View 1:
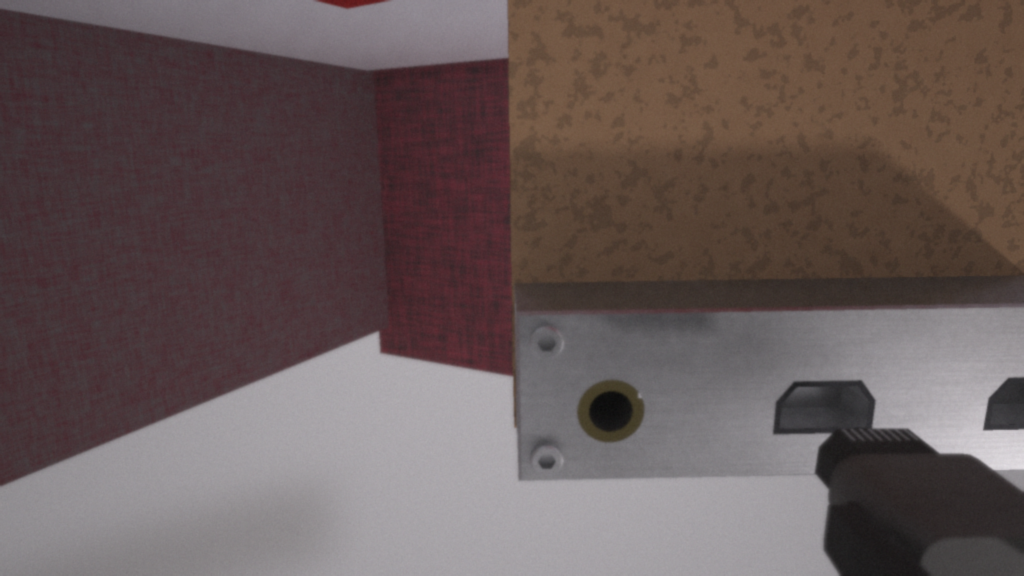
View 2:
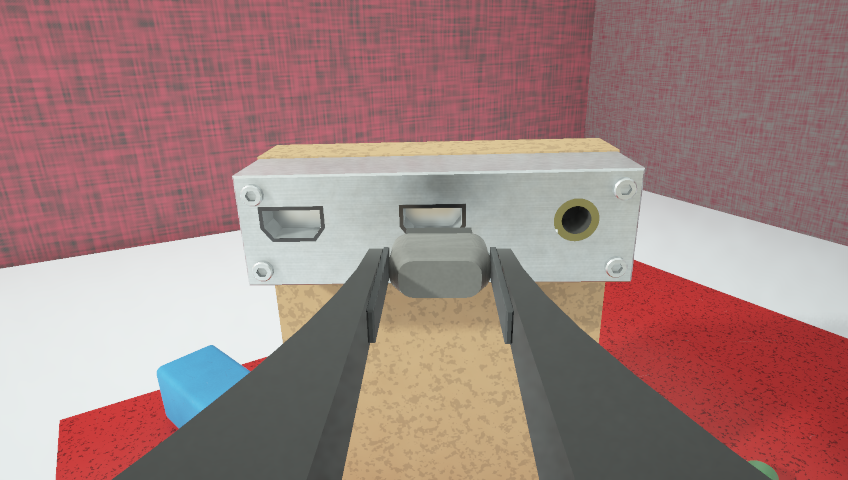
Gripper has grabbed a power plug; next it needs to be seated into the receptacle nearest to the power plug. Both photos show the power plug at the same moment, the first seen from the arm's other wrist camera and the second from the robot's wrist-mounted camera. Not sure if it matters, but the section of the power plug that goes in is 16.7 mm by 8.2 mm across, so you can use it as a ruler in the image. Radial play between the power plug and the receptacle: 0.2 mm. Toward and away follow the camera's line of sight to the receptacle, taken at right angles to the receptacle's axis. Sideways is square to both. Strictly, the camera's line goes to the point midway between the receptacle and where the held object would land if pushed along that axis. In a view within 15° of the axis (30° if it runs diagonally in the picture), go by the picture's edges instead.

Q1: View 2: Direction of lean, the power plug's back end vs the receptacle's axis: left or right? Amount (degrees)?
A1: 0 deg
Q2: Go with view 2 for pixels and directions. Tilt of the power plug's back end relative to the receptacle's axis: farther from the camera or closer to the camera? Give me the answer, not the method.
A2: closer
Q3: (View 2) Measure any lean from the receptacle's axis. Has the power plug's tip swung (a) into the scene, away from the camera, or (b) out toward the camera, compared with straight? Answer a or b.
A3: a
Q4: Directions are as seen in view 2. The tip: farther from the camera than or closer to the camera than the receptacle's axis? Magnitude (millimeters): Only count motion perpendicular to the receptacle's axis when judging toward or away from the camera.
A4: 0.0 mm
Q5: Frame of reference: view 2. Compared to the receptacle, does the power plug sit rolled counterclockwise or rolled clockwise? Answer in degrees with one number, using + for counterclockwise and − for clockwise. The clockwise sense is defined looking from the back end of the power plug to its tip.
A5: -1
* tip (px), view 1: (867, 450)
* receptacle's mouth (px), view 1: (825, 407)
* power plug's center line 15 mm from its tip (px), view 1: (928, 507)
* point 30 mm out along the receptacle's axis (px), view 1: (934, 495)
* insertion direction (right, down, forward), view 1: [-0.02, -0.22, 0.98]
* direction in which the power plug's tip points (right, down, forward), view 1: [-0.01, -0.27, 0.96]
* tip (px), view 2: (438, 242)
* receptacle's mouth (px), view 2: (432, 222)
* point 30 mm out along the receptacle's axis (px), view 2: (431, 261)
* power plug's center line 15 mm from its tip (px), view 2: (439, 261)
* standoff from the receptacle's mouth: 16.9 mm
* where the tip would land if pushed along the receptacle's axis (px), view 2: (438, 222)
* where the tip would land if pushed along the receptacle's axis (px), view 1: (815, 407)
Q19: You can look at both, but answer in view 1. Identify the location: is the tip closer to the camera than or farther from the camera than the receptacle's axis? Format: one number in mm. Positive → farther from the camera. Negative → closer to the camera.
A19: -1.4
